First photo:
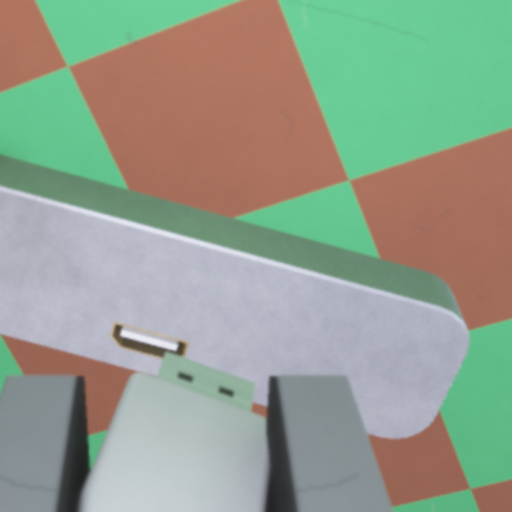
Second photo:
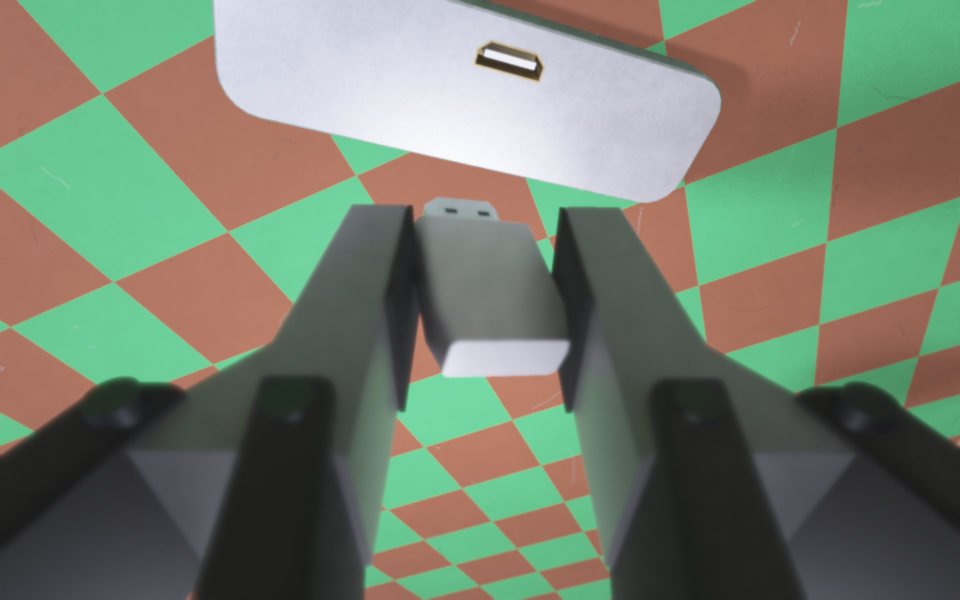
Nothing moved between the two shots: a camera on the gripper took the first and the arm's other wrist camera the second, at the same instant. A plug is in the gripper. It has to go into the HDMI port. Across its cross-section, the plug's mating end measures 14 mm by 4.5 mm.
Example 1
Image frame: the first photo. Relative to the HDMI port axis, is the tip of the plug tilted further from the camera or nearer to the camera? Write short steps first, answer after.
If it were straight, the plug would be seen about 43° from end-on
It's seen about 38° from end-on
Its tail end leans 43 - 38 = 5° nearer to the camera, so its tip points further from the camera
Final answer: Further
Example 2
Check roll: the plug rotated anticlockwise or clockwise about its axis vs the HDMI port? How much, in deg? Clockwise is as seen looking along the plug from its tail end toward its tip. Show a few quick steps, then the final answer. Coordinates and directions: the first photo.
Across its tip, its midline runs from (162, 362) to (251, 394)
Matched to the HDMI port, that would run from (163, 361) to (251, 395)
So it's rolled about 2° anticlockwise
Final answer: Anticlockwise, 2°
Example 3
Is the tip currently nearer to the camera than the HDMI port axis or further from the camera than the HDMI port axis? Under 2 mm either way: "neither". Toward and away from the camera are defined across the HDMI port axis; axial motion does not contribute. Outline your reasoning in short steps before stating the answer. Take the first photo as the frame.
The first photo: tip at (206, 378), HDMI port at (148, 343)
The second photo: tip at (460, 208), HDMI port at (510, 60)
Let g be the gap along the axis, d the offset away from the first photo's camera, and s the offset to the right in the first photo
s ≈ 10.5 mm
In the first photo it looks 3.4 mm out along the axis: 0.66 g + 0.75 d - 0.04 s = 3.4
In the second photo it looks 18.1 mm out along the axis: 0.29 g - 0.79 d - 0.54 s = 18.1
Solving: g = 28.2 mm, d = -19.7 mm
Final answer: Nearer
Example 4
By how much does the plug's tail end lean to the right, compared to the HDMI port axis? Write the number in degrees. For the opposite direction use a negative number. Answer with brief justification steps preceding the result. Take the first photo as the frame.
Tip at (206, 378)
20 mm back along its center line: (179, 480)
If it were straight, that would be at (200, 496)
The difference has a component of 22.2 px to the left
At about 8.01 px/mm, that's 22.2 / 8.01 = 2.8 mm
Its tail end leans asin(2.8 / 20) = 8° that way, so its tip points to the right
Final answer: -8
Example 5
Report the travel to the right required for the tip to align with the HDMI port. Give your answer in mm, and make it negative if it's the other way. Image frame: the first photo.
-10.5
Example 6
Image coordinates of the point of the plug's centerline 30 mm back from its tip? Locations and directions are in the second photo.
(497, 327)
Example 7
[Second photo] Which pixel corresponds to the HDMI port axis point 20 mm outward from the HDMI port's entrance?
(525, 92)
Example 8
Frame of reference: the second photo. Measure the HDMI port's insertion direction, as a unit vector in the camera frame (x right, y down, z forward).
[-0.08, -0.65, 0.75]
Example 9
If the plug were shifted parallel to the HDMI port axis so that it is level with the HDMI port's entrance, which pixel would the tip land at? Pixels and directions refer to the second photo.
(453, 146)
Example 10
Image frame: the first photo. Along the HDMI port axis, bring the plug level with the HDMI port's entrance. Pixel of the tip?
(213, 265)
